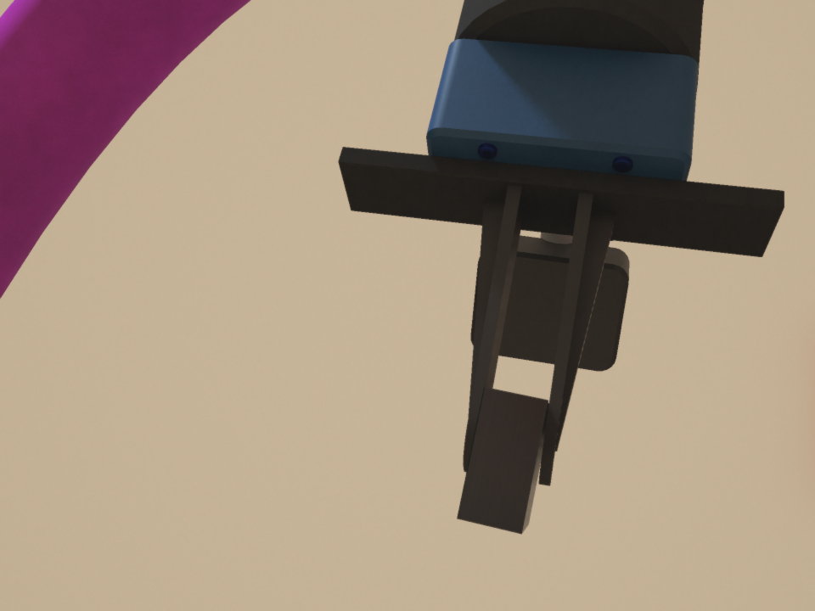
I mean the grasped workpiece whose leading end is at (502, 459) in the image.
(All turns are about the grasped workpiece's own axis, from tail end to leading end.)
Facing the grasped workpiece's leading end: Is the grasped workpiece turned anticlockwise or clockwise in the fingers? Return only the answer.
Clockwise
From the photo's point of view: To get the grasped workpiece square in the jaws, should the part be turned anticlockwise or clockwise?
Anticlockwise
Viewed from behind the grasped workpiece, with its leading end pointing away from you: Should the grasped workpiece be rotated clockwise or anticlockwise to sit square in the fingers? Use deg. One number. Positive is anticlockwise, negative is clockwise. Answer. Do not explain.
-3
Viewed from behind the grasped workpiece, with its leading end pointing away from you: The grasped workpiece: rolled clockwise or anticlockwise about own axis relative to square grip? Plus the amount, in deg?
3 deg anticlockwise
